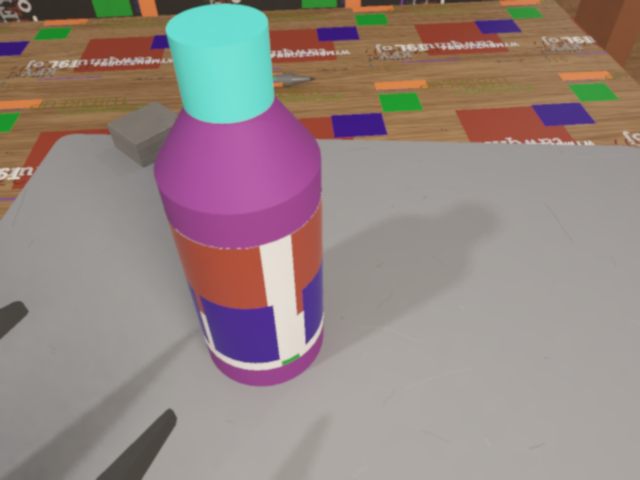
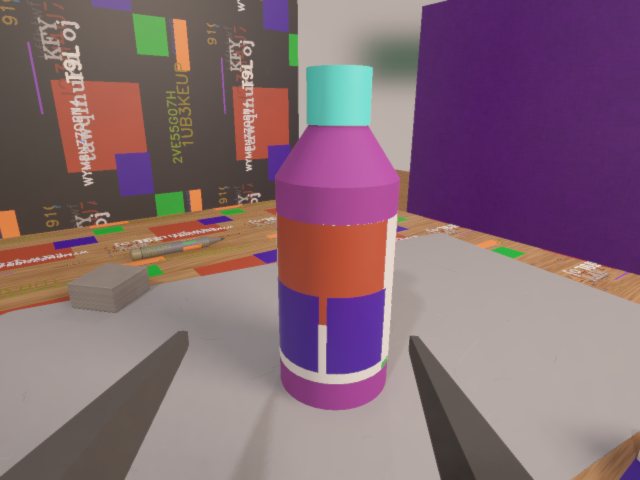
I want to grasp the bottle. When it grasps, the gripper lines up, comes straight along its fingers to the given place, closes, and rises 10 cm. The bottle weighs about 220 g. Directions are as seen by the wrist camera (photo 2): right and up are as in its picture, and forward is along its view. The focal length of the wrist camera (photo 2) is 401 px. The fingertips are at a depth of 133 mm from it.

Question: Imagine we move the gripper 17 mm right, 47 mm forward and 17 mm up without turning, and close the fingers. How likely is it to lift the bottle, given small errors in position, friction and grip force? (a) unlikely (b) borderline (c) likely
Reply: a

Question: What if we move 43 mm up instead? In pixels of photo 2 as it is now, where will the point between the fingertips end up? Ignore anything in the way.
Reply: (297, 210)

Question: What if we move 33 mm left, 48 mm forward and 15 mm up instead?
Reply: (231, 280)

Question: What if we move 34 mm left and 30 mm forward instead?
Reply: (219, 321)

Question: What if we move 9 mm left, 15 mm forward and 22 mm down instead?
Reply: (276, 389)

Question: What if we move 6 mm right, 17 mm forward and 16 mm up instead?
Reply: (317, 285)

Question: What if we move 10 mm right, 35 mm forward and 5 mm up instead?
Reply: (326, 308)
